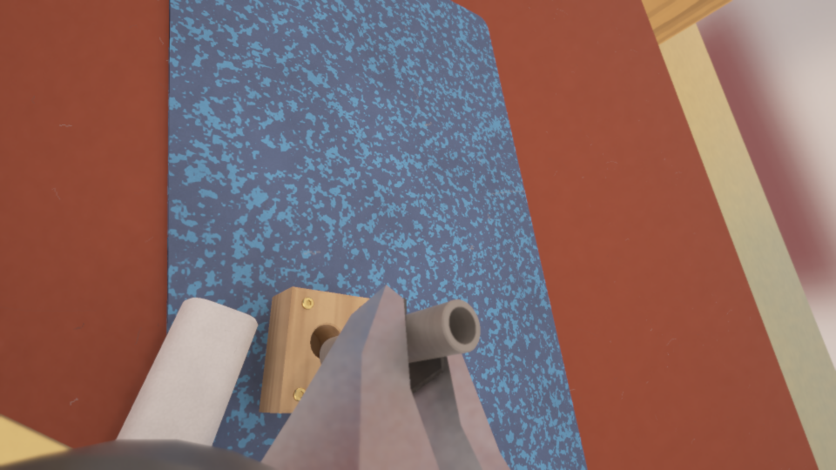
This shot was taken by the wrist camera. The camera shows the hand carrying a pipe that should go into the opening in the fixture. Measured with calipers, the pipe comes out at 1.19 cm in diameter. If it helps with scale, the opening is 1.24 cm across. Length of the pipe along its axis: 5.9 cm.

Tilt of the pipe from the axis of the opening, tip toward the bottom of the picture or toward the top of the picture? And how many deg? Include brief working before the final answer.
Tip at (336,355)
50 mm back along its center line: (437,331)
If it were straight, that would be at (434,338)
The difference has a component of 6.4 px toward the top of the picture
At about 4.33 px/mm, that's 6.4 / 4.33 = 1.5 mm
Its back end leans asin(1.5 / 50) = 2° that way, so its tip points toward the bottom of the picture
=> 2 deg down
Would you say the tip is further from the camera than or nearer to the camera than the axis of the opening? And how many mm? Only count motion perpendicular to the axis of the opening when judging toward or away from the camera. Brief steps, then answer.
Tip at (336,355), opening at (327,342)
Gap along the axis ≈ 11.4 mm
Pushed straight in, it lands at (320,358)
Its miss has a component of 8.8 px nearer to the camera
Scale that way ≈ 2.67 px/mm
Offset = 8.8 / 2.67 = 3.3 mm
=> 3.3 mm nearer
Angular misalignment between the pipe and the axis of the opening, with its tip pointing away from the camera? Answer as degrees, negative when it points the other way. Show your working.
If it were straight, the pipe would be seen about 27° from end-on
It's seen about 29° from end-on
Its back end leans 29 - 27 = 2° further from the camera, so its tip points nearer to the camera
=> -2
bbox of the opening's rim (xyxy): [310, 324, 343, 360]
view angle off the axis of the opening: 27 deg
